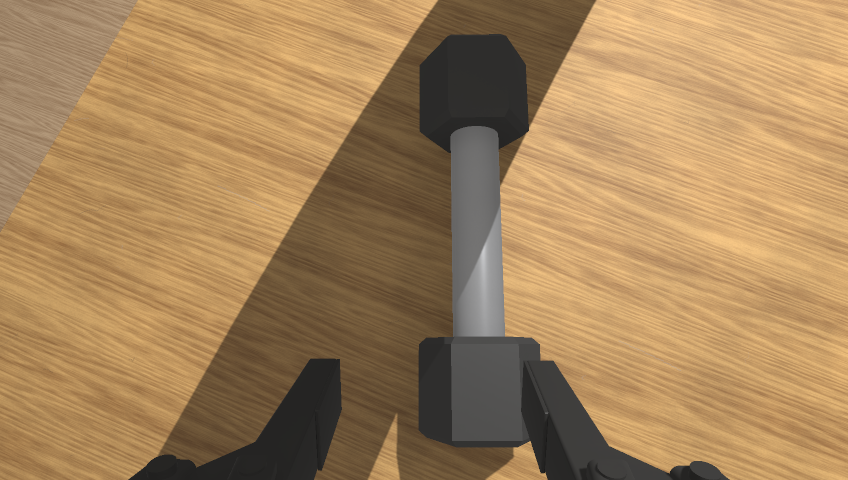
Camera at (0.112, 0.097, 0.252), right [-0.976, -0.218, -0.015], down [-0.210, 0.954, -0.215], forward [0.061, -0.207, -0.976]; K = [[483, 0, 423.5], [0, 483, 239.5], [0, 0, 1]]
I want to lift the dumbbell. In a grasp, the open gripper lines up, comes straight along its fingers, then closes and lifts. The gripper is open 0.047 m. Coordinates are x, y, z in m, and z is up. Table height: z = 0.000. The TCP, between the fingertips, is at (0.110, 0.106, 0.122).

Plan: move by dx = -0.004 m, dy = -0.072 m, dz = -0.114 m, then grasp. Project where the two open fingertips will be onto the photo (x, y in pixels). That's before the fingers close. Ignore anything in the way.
(422, 228) and (512, 229)

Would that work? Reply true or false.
true
